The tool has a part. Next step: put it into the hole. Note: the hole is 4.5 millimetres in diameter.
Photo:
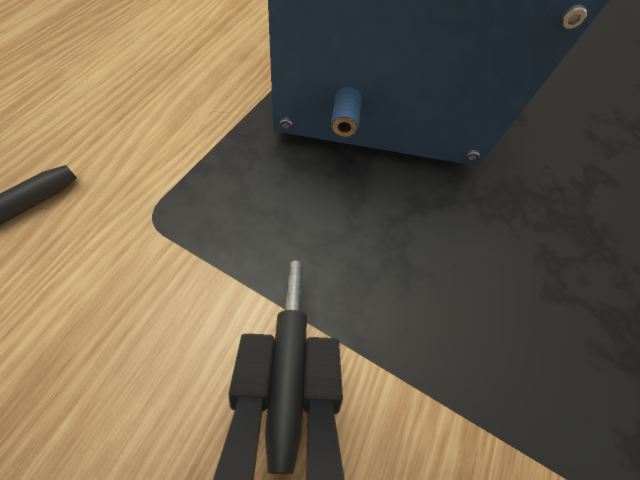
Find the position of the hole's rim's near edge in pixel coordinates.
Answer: [345, 122]

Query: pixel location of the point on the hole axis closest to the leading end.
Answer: [328, 245]

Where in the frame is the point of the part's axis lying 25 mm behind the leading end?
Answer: [290, 341]

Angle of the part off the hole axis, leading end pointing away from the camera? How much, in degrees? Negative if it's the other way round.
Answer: 12

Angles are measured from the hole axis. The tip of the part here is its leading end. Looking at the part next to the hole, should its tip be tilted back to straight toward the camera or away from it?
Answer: Its tip should be tilted back toward the camera.

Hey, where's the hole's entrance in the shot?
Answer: [344, 127]

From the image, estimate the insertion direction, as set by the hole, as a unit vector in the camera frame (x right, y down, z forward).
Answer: [0.13, -0.87, 0.47]

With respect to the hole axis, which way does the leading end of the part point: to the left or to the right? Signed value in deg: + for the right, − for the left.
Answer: -6

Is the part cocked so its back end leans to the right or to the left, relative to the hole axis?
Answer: Right

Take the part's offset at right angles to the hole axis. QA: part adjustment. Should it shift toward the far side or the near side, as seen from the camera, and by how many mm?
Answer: Near side, 15.3 mm

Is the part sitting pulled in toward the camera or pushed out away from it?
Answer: Pushed out away from the camera, 15.3 mm.

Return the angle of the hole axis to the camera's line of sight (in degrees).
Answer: 43

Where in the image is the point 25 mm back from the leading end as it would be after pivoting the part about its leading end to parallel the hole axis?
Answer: [280, 346]

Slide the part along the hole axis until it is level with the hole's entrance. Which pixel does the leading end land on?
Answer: [316, 155]

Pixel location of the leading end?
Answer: [296, 262]

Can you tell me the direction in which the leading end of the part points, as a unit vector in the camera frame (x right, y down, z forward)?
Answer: [0.02, -0.77, 0.64]

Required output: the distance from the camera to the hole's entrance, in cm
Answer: 11.6 cm
